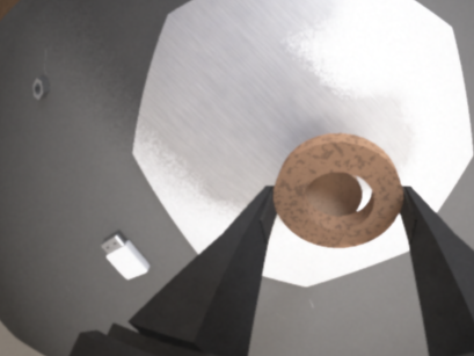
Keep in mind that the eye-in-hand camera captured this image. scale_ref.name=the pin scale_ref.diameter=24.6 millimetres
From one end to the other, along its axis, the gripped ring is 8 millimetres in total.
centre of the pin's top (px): (333, 198)
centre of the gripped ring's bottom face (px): (338, 190)
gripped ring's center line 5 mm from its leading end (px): (338, 197)
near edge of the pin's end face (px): (325, 172)
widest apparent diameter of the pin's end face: 60 px
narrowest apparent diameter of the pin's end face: 51 px
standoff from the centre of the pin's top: 4 mm
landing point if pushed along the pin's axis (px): (336, 185)
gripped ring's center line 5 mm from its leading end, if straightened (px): (340, 196)
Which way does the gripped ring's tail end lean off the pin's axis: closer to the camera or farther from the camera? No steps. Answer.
farther
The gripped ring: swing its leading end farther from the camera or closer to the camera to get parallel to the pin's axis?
farther
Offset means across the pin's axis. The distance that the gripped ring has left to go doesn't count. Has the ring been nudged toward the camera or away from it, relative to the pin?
Toward it
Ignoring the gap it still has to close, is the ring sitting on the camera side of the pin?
Yes
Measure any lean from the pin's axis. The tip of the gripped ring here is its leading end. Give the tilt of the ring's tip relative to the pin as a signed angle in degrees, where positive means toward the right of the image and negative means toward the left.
+9.4°
